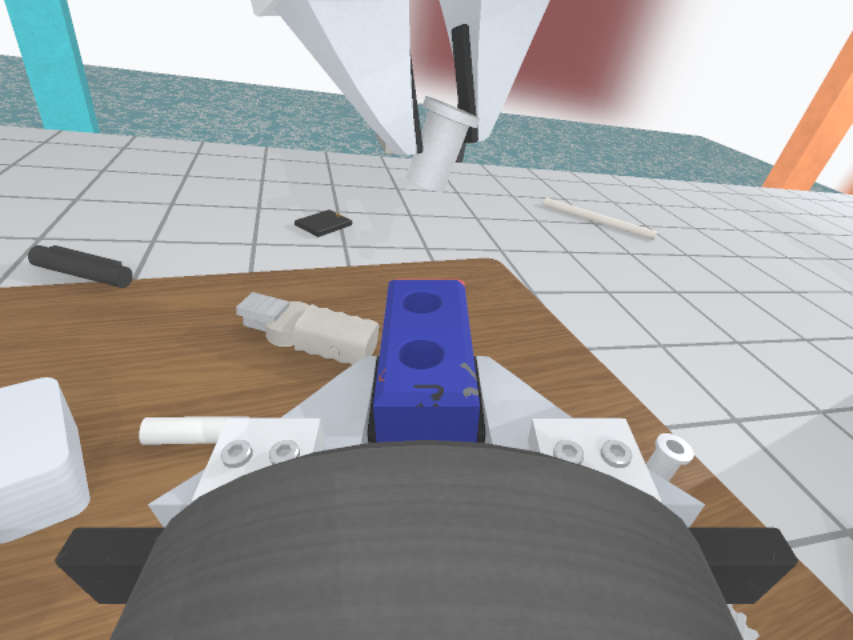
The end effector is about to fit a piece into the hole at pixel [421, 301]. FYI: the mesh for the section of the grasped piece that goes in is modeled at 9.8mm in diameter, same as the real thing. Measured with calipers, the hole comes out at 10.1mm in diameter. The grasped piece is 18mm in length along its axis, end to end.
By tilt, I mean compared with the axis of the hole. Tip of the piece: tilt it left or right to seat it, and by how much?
Right by 21°
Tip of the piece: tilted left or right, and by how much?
Left by 21°
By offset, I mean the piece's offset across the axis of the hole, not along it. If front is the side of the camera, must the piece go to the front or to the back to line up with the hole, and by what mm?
To the front, 11.6 mm.
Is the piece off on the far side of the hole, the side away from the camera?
Yes
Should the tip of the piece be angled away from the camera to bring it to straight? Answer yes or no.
yes
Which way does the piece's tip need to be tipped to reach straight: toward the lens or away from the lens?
Away from the lens, by 7°.
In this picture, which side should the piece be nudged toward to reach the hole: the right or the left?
It should be nudged toward the left.
